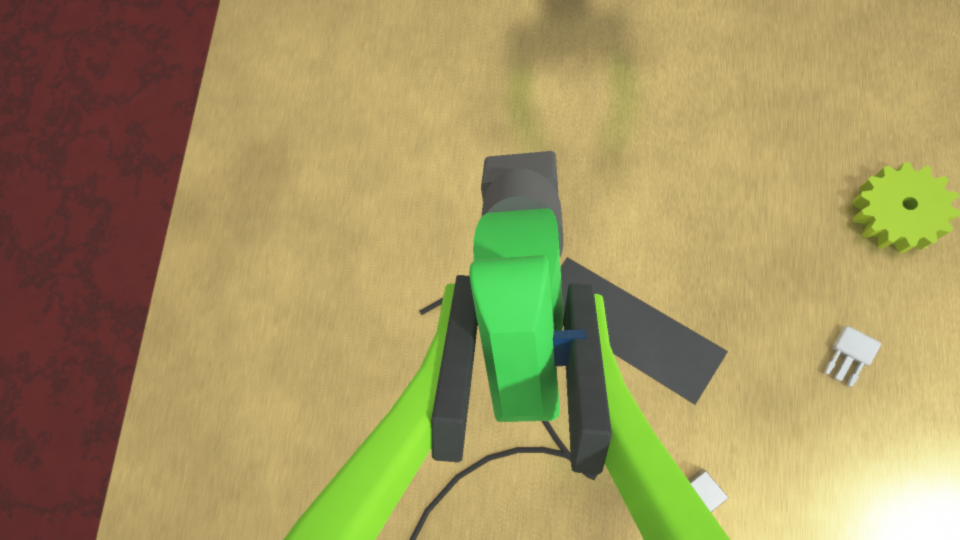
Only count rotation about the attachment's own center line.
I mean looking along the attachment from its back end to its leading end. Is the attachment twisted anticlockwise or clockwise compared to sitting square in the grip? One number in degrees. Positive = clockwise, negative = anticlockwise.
-10

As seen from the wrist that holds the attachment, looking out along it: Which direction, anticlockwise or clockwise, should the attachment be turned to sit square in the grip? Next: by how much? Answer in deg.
Clockwise, 10°

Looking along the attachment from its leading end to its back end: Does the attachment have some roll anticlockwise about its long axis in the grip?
No
